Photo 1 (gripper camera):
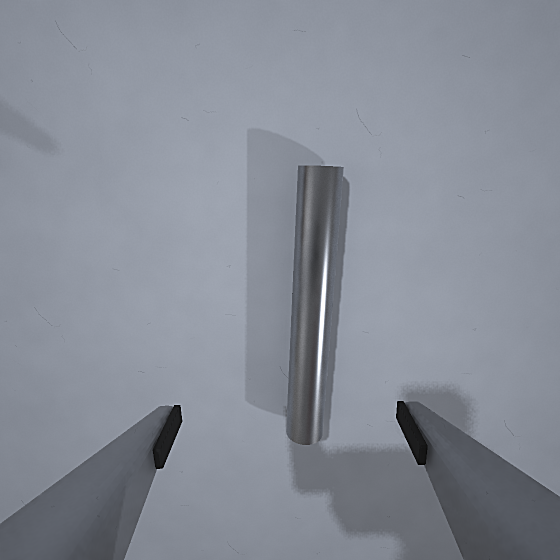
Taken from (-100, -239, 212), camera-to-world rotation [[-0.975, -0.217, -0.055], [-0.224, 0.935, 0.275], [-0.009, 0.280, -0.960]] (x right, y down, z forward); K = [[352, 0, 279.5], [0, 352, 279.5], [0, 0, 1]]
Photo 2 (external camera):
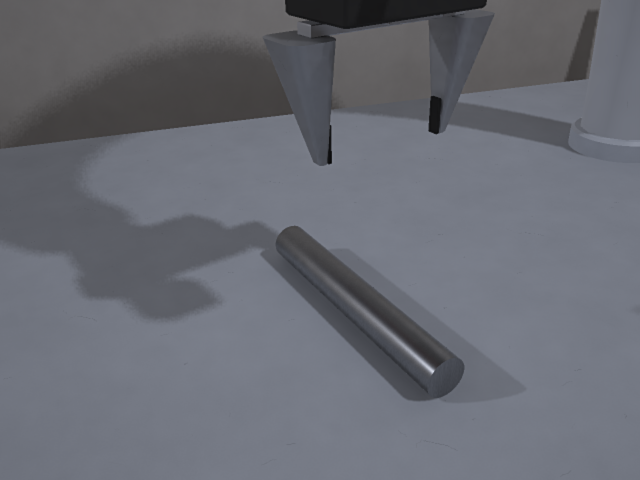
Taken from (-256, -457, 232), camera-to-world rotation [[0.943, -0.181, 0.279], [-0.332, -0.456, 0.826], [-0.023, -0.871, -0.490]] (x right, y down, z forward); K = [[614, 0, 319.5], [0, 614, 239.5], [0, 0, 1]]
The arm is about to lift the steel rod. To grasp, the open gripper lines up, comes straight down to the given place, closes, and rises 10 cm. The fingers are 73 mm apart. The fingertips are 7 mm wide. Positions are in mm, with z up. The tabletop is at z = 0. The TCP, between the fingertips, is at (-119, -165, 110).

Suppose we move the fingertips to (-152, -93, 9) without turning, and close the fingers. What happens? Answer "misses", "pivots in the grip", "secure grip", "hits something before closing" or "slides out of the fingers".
pivots in the grip
